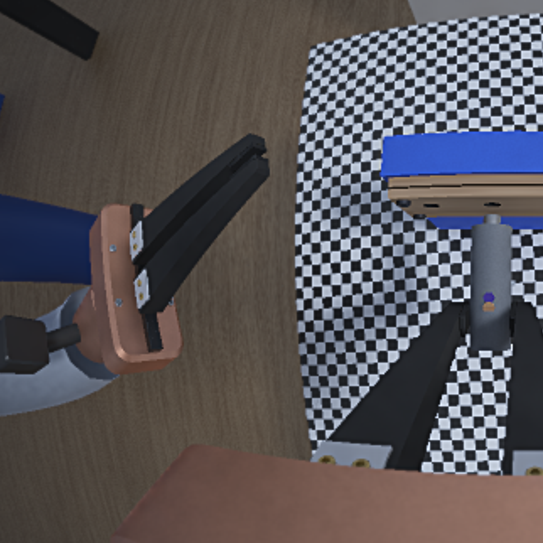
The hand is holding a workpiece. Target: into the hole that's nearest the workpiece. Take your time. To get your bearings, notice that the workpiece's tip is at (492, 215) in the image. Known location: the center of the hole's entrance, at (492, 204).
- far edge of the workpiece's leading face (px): (492, 217)
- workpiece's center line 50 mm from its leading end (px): (490, 332)
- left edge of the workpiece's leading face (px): (483, 215)
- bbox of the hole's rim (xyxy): [483, 202, 501, 206]
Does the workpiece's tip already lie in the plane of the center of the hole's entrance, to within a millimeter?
no
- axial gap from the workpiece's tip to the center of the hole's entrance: 5.0 mm
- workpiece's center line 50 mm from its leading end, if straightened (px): (490, 332)
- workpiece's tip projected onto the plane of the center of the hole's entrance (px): (492, 204)
